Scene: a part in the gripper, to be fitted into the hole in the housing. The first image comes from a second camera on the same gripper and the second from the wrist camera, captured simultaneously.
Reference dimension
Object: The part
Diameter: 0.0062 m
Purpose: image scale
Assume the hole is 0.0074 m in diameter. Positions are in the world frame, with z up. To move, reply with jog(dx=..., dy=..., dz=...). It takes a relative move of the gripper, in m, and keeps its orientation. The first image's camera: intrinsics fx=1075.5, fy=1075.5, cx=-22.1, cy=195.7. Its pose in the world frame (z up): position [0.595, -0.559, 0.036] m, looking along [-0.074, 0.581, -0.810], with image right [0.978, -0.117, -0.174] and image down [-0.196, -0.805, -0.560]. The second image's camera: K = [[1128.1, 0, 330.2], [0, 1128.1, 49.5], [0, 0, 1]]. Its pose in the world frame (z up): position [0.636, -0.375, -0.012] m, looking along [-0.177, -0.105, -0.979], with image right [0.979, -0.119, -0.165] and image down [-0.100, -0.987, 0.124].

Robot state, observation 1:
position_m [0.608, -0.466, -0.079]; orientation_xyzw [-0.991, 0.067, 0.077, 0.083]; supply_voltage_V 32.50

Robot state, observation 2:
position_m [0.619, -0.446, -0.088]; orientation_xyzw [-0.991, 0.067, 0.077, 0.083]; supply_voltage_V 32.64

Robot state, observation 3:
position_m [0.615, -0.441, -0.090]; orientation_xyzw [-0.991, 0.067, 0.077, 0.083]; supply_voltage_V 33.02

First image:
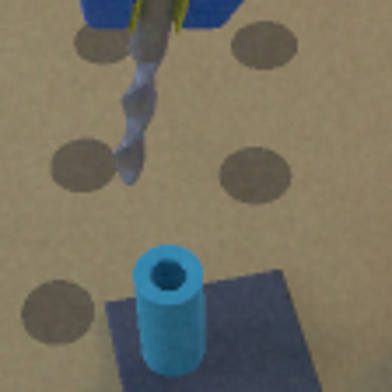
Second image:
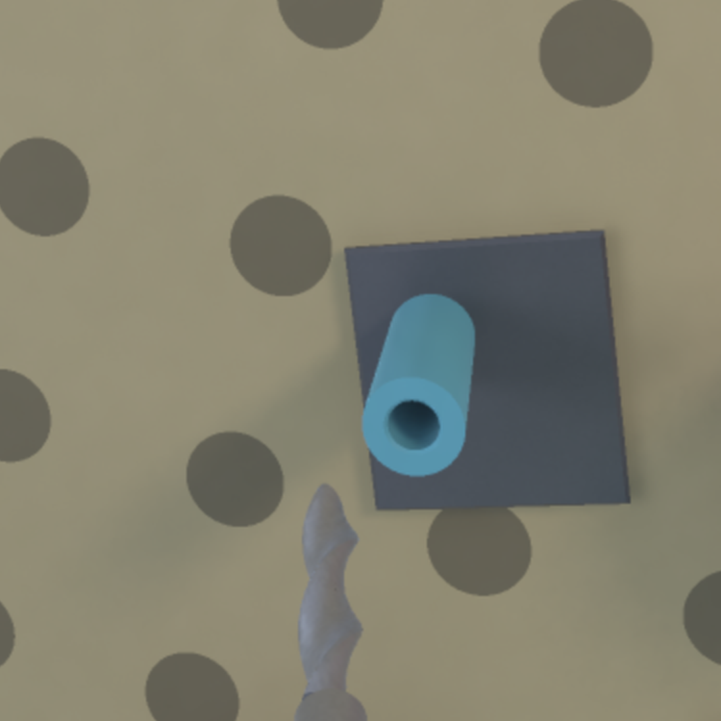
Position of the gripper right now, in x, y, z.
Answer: [0.615, -0.441, -0.090]
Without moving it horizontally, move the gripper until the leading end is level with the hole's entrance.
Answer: jog(dx=0.000, dy=0.000, dz=-0.031)
